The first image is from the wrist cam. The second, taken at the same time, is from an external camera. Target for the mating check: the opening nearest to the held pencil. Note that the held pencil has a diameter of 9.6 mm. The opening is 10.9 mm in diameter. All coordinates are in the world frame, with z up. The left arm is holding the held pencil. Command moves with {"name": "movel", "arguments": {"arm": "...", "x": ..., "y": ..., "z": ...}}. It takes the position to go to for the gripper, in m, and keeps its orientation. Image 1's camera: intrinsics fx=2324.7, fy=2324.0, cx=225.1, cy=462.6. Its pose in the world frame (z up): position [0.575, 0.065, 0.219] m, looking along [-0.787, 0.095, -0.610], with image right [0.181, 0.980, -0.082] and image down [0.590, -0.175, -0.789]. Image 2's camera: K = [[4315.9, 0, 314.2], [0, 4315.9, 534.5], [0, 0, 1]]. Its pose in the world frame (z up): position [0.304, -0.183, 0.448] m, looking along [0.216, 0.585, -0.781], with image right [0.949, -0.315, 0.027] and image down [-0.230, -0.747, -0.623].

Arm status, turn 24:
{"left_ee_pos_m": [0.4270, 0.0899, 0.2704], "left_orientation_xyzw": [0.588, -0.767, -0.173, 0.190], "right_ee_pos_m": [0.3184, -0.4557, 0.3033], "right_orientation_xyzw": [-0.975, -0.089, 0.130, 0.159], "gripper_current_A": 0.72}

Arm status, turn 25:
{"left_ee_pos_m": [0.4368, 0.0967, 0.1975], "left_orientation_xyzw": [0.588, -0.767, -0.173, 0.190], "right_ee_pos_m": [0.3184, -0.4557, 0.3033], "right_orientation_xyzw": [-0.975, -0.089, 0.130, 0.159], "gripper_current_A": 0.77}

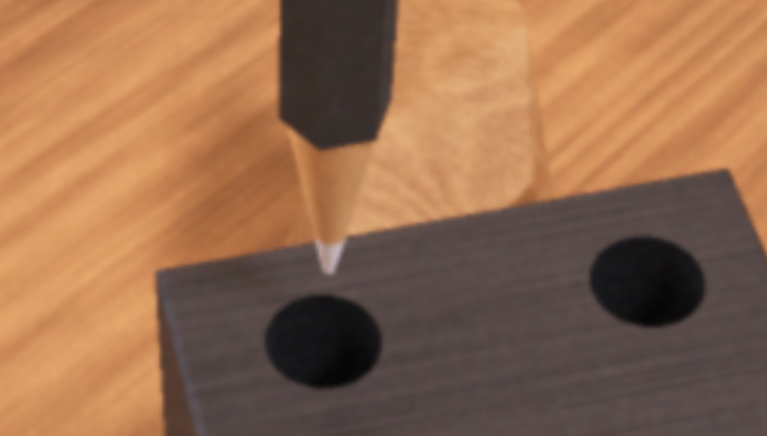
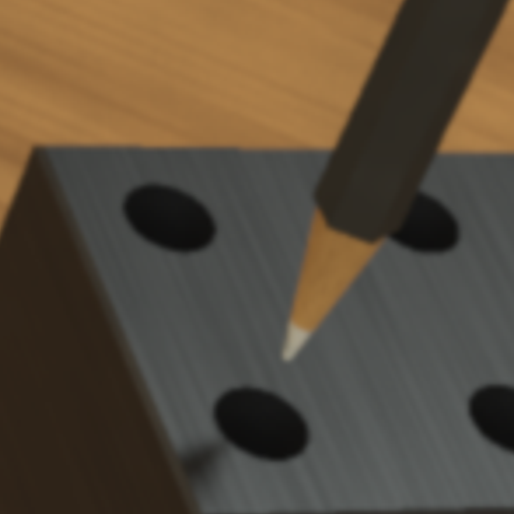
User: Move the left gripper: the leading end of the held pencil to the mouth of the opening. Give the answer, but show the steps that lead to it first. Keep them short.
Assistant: Now at [0.4368, 0.0967, 0.1975]
Move by [-0.0028, -0.0004, -0.0095]
x: 0.4368 - 0.0028 = 0.4340
y: 0.0967 - 0.0004 = 0.0963
z: 0.1975 - 0.0095 = 0.1880
Answer: {"name": "movel", "arguments": {"arm": "left", "x": 0.4340, "y": 0.0963, "z": 0.1880}}
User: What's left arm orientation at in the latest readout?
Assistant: [0.588, -0.767, -0.173, 0.190]
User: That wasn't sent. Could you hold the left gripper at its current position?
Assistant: {"name": "movel", "arguments": {"arm": "left", "x": 0.4368, "y": 0.0967, "z": 0.1975}}
